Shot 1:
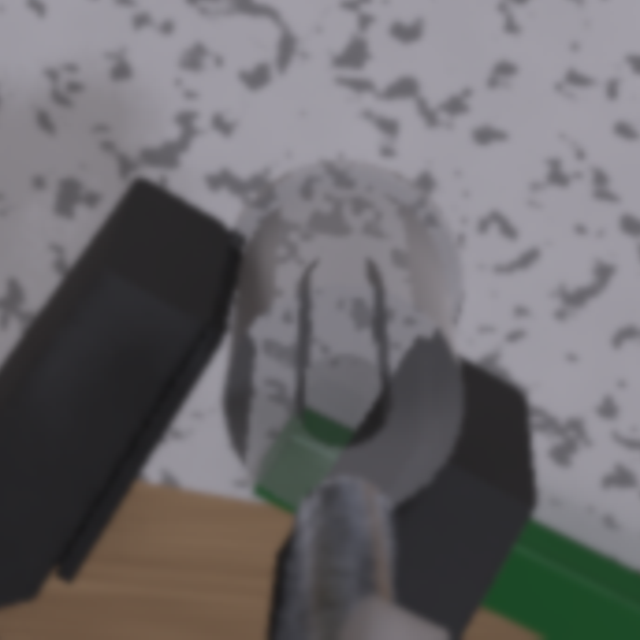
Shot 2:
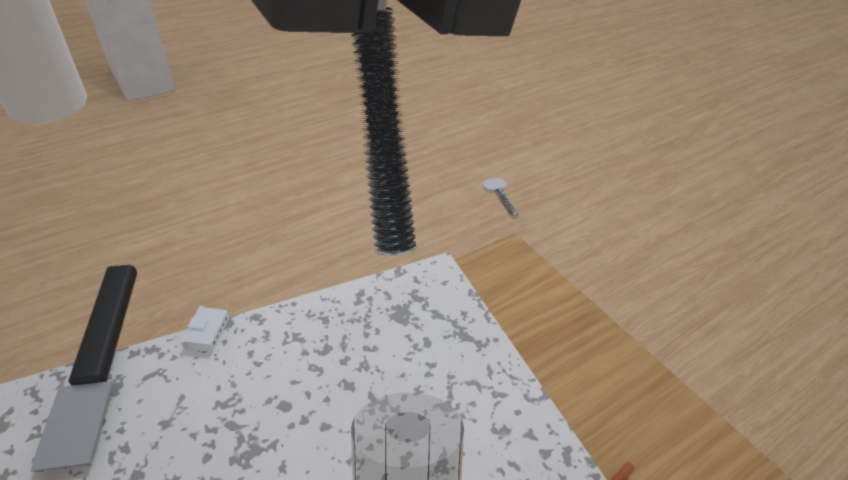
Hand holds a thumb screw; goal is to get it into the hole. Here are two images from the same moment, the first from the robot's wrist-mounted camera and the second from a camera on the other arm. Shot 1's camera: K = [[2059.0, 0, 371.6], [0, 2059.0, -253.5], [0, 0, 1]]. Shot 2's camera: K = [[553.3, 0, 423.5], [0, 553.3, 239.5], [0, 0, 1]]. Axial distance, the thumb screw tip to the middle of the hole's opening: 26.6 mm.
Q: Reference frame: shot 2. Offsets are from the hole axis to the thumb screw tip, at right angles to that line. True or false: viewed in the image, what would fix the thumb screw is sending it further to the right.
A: True
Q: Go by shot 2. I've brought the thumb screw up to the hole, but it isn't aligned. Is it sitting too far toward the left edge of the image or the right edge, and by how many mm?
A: The left edge, 1.9 mm
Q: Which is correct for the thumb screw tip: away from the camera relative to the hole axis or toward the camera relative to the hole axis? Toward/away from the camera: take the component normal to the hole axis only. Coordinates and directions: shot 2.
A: away
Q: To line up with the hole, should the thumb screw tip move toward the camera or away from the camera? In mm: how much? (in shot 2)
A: toward, 3.3 mm
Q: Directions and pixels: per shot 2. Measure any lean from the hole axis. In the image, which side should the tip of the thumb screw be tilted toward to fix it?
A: Left
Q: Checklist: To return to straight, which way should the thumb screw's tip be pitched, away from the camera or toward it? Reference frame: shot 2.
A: The tip should be pitched 6.0° away from the camera.
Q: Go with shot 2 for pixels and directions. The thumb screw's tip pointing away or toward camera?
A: toward
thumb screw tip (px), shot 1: [345, 528]
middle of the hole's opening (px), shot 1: [343, 400]
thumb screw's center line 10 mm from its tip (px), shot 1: [339, 592]
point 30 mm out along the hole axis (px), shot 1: [346, 624]
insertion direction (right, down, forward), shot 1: [-0.02, -0.09, 1.00]
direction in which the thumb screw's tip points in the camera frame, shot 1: [0.02, 0.05, 1.00]
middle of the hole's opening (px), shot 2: [407, 426]
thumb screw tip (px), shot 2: [395, 250]
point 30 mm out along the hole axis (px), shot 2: [409, 235]
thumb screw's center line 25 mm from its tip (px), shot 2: [376, 58]
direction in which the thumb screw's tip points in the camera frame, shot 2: [0.08, 0.96, 0.25]
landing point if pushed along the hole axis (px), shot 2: [395, 412]
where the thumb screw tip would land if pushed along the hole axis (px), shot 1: [343, 347]
